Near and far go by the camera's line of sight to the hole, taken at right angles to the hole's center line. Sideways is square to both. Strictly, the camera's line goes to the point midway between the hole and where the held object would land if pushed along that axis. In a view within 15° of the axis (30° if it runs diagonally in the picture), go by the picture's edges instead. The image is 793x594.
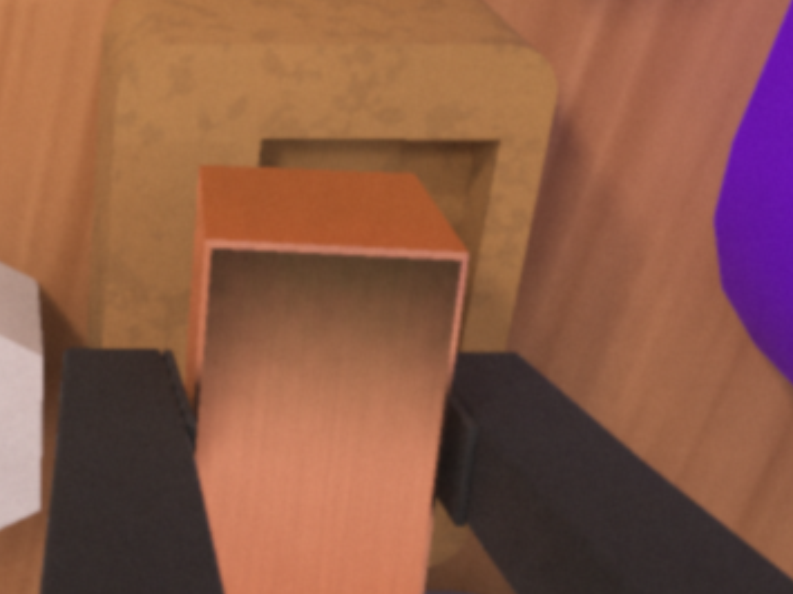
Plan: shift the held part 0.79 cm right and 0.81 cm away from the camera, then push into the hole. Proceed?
No. Swing the held part's back end 2 degrees right and 12 degrees away from the camera, pivoting on its leading end. Then make that move, and slide it straight in.
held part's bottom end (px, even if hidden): (287, 357)
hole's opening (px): (353, 323)
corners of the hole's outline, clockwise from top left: (261, 138), (500, 139), (435, 488), (224, 485)
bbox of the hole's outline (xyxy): [224, 138, 500, 488]
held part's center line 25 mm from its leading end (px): (307, 452)
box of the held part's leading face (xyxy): [179, 168, 407, 535]
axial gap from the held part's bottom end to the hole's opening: 1.48 cm
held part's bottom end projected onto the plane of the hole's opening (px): (264, 293)
